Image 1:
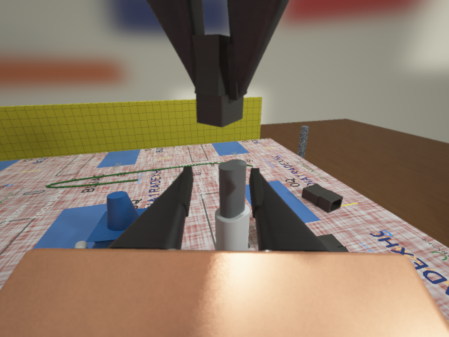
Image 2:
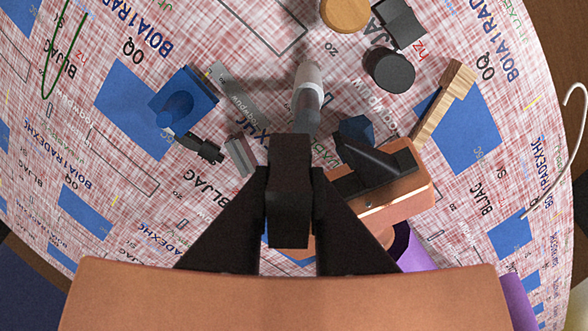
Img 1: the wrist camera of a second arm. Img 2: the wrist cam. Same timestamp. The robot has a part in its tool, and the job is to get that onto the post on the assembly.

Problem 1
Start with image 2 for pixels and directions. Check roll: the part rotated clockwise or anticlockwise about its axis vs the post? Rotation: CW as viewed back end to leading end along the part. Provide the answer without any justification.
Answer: anticlockwise
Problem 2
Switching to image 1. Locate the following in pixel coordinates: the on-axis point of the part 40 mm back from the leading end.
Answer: [221, 47]
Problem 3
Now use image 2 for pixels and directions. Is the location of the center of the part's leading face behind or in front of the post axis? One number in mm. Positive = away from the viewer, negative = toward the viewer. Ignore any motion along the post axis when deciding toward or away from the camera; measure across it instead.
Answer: 3.3
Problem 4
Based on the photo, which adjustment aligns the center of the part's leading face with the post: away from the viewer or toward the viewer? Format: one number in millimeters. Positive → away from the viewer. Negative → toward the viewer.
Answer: -3.3
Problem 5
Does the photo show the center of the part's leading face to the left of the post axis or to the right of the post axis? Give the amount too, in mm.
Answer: left, 7.2 mm
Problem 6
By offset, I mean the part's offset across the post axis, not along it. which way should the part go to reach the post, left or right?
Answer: right
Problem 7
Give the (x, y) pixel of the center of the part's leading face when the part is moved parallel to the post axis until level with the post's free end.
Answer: [293, 129]
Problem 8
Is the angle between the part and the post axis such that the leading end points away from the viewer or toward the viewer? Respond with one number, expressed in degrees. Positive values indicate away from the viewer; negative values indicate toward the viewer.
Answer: -2
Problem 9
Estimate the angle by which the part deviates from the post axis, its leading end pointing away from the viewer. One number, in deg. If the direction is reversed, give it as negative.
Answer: -2
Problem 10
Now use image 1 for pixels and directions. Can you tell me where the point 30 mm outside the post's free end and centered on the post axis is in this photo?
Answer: [232, 120]
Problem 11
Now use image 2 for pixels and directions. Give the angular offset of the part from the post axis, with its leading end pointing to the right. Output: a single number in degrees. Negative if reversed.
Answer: -3
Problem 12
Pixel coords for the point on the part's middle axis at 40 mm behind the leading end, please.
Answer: [288, 214]
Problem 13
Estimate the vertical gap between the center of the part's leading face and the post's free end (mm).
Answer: 30.0 mm
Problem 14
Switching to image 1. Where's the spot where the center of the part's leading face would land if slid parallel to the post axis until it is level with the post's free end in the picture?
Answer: [221, 163]
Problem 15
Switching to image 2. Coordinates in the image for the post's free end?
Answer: [305, 125]
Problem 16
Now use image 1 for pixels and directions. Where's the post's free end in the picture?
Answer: [232, 164]
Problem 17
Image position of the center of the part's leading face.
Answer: [220, 120]
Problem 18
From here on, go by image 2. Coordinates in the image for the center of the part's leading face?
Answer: [289, 156]
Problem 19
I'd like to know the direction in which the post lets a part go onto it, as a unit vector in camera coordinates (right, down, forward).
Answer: [0.06, -0.56, 0.83]
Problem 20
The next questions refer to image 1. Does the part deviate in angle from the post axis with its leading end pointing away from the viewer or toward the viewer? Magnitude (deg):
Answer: away, 3 degrees
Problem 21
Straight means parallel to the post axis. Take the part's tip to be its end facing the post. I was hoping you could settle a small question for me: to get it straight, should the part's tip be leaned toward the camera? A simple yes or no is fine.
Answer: Yes
